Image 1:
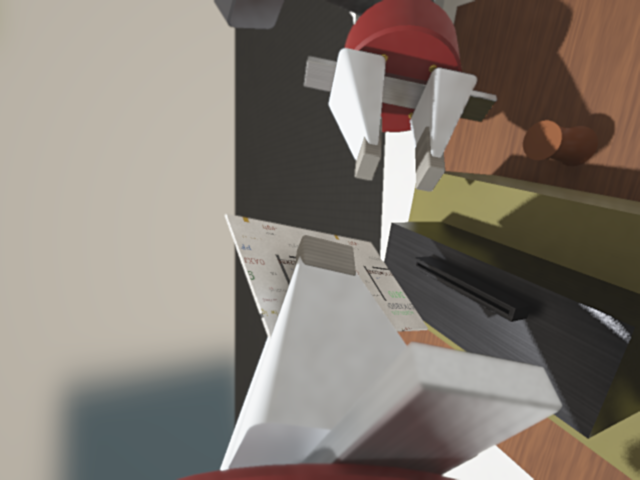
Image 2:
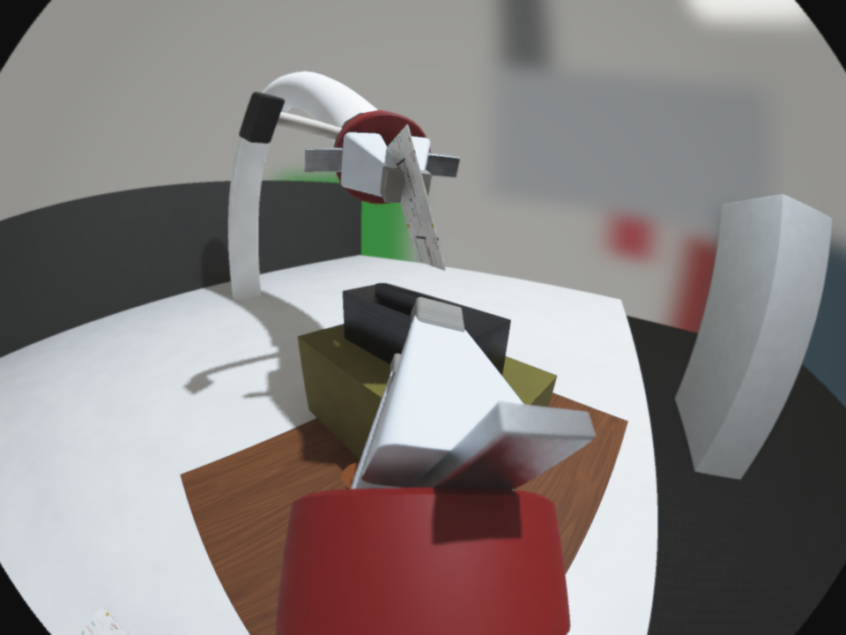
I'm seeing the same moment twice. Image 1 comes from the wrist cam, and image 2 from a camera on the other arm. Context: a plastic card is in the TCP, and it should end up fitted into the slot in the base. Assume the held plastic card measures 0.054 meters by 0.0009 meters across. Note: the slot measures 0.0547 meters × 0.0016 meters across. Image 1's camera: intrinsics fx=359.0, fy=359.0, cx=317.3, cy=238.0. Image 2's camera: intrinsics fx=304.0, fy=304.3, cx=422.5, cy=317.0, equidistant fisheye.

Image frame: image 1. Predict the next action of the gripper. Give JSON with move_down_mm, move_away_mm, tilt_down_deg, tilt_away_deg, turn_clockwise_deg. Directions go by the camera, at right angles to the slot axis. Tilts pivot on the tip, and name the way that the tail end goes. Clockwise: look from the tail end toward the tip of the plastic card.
{"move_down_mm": 4.6, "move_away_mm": -18.4, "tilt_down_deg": 6, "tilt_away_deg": 16, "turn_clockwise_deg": -27}
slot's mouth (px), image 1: (456, 285)
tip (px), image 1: (396, 282)
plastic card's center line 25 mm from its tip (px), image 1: (363, 279)
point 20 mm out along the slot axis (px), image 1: (424, 289)
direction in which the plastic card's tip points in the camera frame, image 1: [0.74, 0.14, 0.66]
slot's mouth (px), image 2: (404, 290)
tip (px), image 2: (429, 265)
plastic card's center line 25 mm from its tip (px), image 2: (420, 228)
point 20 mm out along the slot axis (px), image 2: (405, 262)
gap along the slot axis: 20.2 mm
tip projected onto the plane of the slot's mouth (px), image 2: (428, 294)
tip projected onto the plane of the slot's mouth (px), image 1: (426, 279)
